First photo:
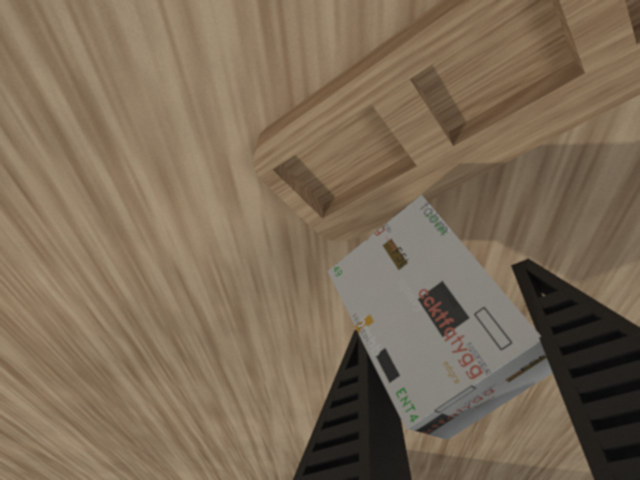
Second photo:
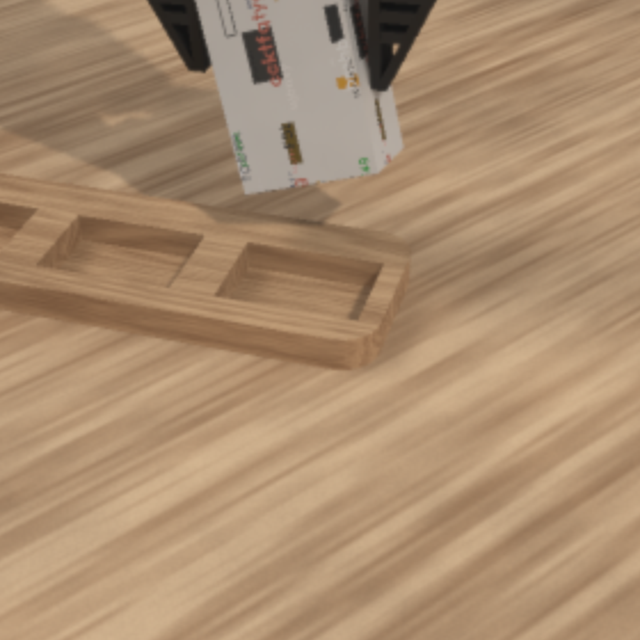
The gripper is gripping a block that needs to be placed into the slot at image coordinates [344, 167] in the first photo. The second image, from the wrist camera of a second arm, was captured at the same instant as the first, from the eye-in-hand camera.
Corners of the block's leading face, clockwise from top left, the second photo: [245, 195], [278, 169], [403, 148], [378, 174]

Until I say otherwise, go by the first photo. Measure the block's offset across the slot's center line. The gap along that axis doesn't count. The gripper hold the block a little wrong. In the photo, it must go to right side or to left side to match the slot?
Left side

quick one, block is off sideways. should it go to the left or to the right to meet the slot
to the left
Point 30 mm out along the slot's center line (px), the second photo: [298, 176]
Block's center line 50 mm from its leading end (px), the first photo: [481, 384]
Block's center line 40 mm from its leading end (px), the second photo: [290, 16]

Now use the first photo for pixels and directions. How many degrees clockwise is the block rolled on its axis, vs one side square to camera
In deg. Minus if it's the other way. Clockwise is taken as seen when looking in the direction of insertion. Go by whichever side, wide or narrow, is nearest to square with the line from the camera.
-9
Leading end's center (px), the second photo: [325, 171]
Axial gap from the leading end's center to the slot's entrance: 17.8 mm
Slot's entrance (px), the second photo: [300, 279]

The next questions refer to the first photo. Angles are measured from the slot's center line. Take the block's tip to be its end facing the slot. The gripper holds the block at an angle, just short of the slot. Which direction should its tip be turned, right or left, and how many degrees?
Right, 21 degrees
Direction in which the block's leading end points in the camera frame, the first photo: [-0.34, -0.66, 0.67]
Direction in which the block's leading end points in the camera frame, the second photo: [0.23, 0.88, 0.41]
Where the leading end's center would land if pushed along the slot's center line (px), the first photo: [387, 214]
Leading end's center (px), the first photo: [392, 250]
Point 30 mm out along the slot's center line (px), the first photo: [345, 232]

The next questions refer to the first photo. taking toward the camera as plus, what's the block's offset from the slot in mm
-21.8 mm

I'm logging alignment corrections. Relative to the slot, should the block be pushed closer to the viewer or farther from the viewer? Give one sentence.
It should be pushed closer to the viewer.
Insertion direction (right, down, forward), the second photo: [0.01, 0.74, 0.68]
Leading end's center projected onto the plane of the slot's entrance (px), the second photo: [325, 229]
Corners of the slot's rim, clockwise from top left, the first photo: [272, 169], [371, 104], [417, 166], [322, 218]

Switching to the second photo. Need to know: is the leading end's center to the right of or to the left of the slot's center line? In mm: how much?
Right, 6.8 mm
